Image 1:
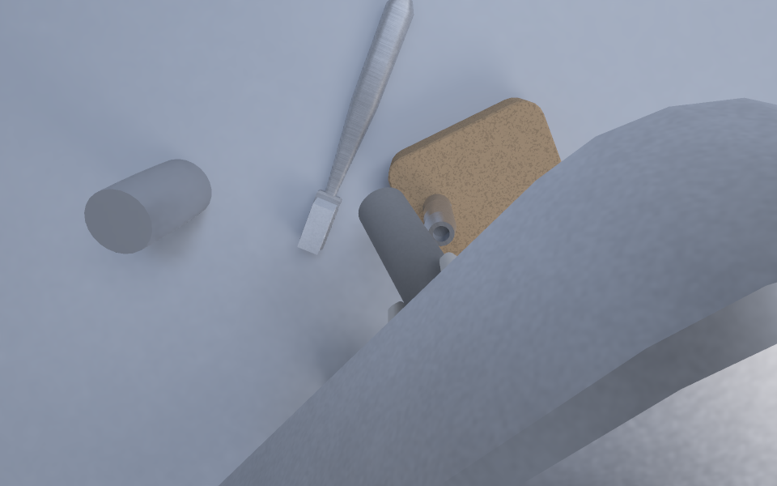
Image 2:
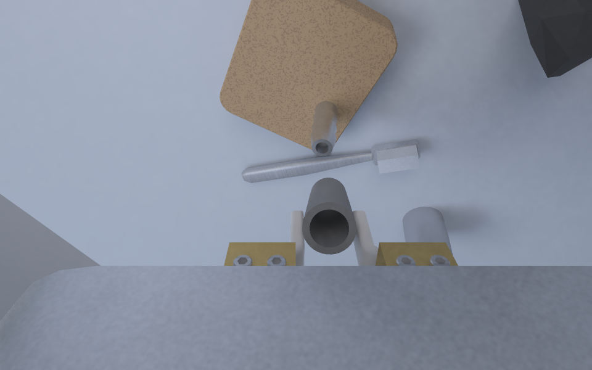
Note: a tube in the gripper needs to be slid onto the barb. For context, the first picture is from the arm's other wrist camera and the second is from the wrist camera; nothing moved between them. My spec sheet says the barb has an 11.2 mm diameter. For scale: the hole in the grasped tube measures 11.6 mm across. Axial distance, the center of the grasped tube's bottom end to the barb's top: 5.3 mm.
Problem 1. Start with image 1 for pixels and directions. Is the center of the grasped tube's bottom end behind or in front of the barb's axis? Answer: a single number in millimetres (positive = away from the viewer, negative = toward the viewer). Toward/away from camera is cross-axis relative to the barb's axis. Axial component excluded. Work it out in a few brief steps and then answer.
Image 1: leading end at [381, 207], barb at [441, 233]
Image 2: leading end at [328, 195], barb at [322, 147]
Let g be the gap along the axis, d the offset away from image 1's camera, and s the offset to the right in image 1
s ≈ -19.3 mm
In image 1 it looks -11.1 mm out along the axis: 0.35 g + 0.92 d + 0.17 s = -11.1
In image 2 it looks 20.5 mm out along the axis: 0.58 g - 0.54 d - 0.61 s = 20.5
Solving: g = 5.3 mm, d = -10.5 mm
Answer: -10.5
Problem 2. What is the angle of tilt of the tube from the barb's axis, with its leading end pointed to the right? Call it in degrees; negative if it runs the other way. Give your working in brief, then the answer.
Leading end at [381, 207]
30 mm back along its center line: [421, 272]
If it were straight, that would be at [374, 242]
The difference has a component of 46.4 px to the right
At about 3.8 px/mm, that's 46.4 / 3.8 = 12.2 mm
Its back end leans asin(12.2 / 30) = 24° that way, so its leading end points to the left
Answer: -24
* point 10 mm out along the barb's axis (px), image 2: [320, 162]
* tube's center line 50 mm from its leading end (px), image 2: [329, 226]
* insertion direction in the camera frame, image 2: [0.12, -0.66, 0.74]
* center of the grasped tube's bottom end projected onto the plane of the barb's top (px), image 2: [328, 187]
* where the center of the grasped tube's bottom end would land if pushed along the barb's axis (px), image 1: [383, 203]
